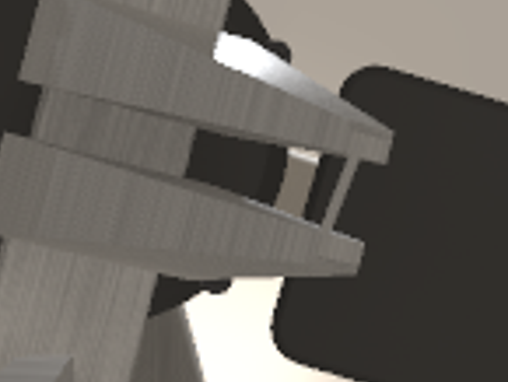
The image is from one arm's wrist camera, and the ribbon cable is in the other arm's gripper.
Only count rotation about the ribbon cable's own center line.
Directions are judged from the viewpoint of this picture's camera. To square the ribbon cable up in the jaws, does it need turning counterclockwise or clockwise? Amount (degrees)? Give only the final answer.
counterclockwise, 7°
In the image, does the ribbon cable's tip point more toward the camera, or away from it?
toward
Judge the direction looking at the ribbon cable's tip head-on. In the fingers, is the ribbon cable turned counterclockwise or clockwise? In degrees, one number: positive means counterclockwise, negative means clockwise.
-7
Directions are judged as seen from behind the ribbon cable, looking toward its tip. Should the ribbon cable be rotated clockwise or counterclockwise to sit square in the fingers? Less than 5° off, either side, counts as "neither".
clockwise
